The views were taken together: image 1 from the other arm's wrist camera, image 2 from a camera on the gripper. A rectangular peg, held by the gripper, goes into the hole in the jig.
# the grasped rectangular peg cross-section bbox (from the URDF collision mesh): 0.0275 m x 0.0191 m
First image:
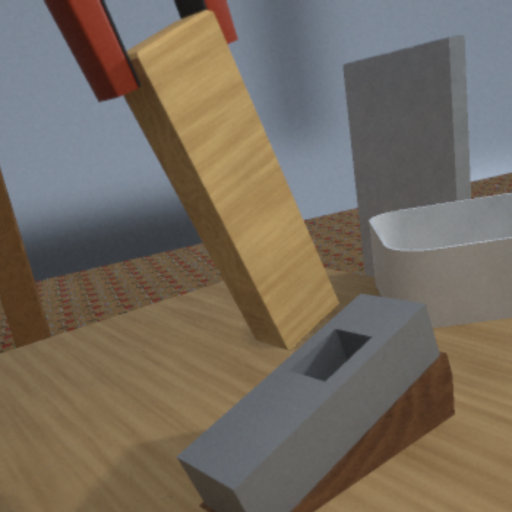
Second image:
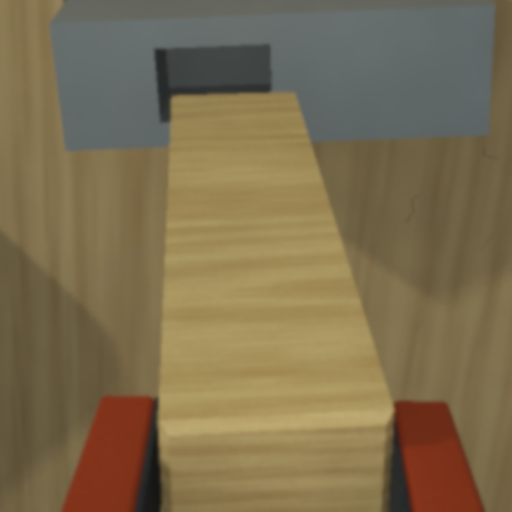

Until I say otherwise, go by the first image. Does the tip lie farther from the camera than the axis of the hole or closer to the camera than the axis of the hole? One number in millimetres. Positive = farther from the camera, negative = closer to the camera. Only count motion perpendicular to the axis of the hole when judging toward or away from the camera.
1.5

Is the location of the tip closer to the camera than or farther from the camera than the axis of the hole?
farther

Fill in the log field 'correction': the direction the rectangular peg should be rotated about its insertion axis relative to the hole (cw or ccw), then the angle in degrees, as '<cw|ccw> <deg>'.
ccw 2

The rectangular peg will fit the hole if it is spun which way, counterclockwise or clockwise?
counterclockwise
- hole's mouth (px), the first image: (330, 353)
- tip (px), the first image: (298, 324)
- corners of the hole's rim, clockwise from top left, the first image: (289, 370), (335, 328), (372, 336), (325, 381)
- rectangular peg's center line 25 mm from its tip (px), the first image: (271, 268)
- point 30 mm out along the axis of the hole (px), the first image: (304, 287)
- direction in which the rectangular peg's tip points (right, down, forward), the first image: [0.40, 0.74, 0.53]
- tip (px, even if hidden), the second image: (233, 131)
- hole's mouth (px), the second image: (214, 84)
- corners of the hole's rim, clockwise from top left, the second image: (153, 48), (270, 44), (272, 118), (160, 123)
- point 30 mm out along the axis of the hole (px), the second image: (208, 135)
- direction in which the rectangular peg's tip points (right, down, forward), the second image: [-0.05, -0.34, 0.94]
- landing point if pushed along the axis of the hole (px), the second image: (235, 103)
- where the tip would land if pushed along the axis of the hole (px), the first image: (312, 358)

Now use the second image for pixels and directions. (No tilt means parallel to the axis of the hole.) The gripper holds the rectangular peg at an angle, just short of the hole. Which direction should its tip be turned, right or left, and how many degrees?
Right, 4 degrees
